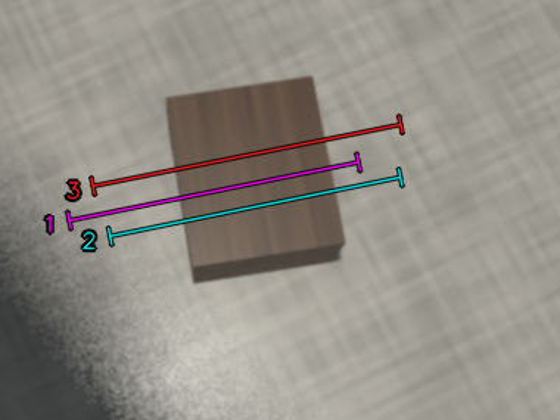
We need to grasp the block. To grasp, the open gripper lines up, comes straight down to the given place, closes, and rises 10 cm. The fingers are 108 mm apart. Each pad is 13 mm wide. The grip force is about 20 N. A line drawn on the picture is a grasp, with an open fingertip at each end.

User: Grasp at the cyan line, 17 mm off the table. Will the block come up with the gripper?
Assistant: Yes
